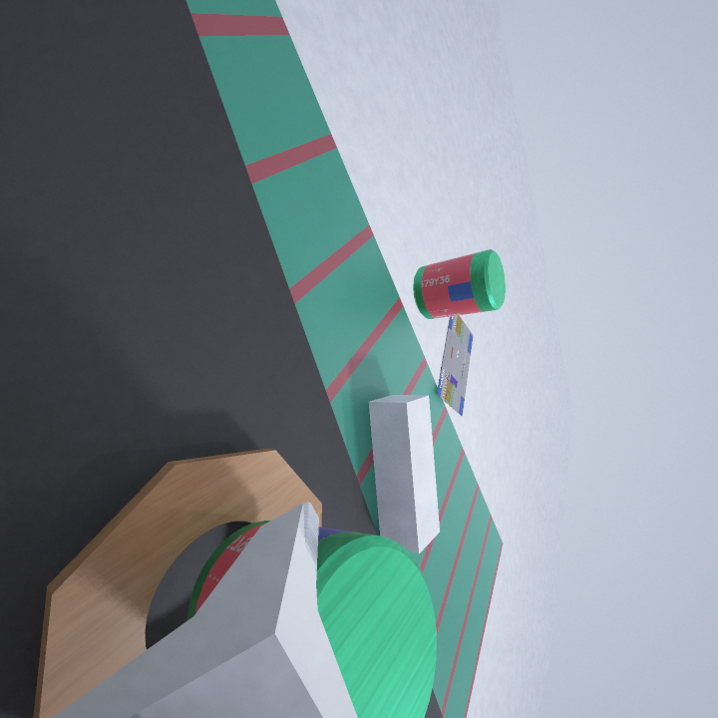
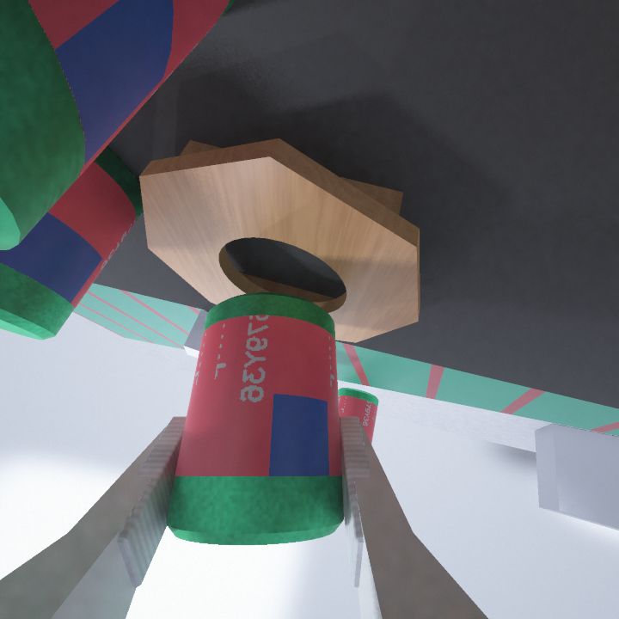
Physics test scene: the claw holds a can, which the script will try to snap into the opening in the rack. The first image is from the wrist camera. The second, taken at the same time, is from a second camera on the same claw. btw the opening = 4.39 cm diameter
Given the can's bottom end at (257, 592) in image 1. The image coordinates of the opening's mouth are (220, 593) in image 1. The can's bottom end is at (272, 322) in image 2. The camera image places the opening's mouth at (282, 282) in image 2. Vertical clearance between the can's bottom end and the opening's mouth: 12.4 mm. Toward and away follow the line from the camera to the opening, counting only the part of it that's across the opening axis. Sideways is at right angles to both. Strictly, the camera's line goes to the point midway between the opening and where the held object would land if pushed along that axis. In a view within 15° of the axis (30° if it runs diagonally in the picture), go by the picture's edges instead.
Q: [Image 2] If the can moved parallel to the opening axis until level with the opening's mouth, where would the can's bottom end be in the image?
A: (283, 291)

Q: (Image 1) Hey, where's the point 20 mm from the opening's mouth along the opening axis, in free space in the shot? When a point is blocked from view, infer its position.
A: (256, 620)

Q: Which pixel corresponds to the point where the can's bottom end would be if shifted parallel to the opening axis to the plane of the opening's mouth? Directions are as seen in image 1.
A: (235, 578)

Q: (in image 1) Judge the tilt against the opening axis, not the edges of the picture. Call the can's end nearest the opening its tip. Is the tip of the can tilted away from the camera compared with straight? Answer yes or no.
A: yes

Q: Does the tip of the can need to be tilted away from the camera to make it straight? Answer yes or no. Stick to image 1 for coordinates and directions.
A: no

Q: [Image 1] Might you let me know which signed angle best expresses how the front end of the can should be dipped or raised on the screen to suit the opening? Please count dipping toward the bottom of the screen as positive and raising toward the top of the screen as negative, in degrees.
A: -2.0°

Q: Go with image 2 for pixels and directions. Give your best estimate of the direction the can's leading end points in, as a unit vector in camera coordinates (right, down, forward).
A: [0.00, -0.87, 0.49]

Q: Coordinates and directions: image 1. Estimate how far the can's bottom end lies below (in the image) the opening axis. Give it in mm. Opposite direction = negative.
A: -5

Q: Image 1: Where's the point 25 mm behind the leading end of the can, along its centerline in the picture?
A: (297, 613)

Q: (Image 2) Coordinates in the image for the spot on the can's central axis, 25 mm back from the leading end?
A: (266, 399)

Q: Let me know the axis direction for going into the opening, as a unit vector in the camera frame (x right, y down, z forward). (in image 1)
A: [-0.78, 0.05, 0.63]

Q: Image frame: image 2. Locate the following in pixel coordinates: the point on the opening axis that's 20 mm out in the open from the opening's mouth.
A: (262, 337)

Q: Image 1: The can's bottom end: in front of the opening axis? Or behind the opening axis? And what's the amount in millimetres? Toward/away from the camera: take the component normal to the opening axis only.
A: 2 mm behind

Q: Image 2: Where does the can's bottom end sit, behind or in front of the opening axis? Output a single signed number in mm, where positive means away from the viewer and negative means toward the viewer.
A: 6

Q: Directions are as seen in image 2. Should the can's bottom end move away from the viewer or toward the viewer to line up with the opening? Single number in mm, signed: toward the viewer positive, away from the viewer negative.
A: 6
